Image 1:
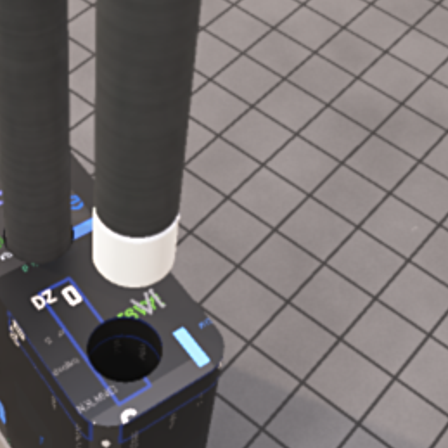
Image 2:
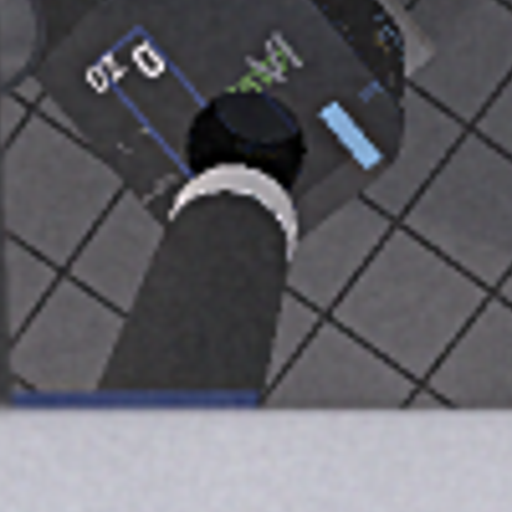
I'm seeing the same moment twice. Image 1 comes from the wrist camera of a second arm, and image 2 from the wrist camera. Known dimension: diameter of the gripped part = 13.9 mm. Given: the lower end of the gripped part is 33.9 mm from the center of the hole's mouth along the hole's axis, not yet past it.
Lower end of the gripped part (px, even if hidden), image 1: (133, 256)
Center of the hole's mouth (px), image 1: (124, 348)
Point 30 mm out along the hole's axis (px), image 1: (129, 258)
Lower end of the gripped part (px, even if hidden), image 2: (233, 225)
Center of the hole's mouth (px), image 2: (245, 148)
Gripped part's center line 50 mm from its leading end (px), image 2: (197, 342)
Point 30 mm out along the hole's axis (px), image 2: (228, 198)
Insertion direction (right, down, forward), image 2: [0.00, -0.36, 0.93]
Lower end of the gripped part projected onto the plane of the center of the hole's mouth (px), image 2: (252, 166)
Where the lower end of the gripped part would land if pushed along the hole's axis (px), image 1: (127, 359)

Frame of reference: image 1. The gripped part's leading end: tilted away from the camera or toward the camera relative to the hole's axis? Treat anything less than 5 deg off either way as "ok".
ok

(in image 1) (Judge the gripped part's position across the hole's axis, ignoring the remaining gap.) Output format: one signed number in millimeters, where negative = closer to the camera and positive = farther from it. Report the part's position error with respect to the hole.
-2

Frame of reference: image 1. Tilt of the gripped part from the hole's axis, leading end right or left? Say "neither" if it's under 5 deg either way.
neither
